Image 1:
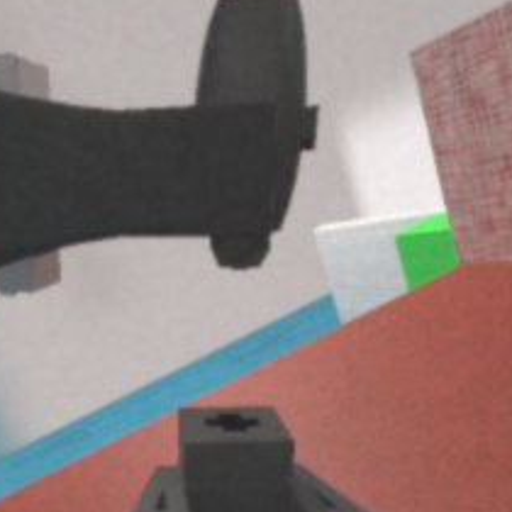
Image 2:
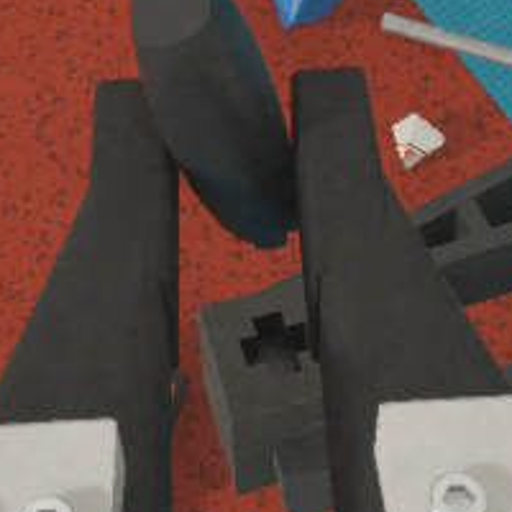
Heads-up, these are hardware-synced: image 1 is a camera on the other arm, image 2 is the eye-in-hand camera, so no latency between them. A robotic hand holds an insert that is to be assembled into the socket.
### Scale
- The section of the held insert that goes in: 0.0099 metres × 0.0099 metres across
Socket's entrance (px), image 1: (232, 422)
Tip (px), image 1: (238, 267)
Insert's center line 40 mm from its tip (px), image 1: (256, 12)
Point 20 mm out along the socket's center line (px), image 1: (236, 315)
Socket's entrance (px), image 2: (276, 343)
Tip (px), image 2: (274, 226)
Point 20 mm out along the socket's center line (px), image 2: (275, 263)
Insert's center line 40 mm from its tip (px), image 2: (174, 9)
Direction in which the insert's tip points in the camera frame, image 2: [0.29, 0.72, 0.63]
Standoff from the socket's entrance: 28.1 mm
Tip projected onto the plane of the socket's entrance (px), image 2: (276, 344)
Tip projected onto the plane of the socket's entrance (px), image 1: (232, 422)

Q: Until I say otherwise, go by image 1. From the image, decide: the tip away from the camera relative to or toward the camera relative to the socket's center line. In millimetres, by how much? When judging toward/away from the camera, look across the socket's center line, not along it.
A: 0.0 mm

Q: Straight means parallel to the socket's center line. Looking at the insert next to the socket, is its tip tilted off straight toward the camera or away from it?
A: Its tip is tilted off toward the camera.

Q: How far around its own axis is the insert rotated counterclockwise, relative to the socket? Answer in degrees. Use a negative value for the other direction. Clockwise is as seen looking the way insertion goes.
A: -14
